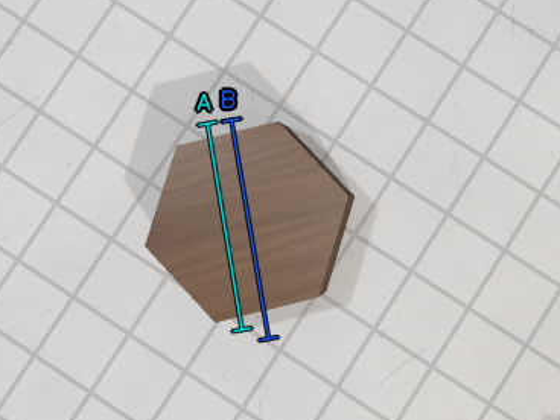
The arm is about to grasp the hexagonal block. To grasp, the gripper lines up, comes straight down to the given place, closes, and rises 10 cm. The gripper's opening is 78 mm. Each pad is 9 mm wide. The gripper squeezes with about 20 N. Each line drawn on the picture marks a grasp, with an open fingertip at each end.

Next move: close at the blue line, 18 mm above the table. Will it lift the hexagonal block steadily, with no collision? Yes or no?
No
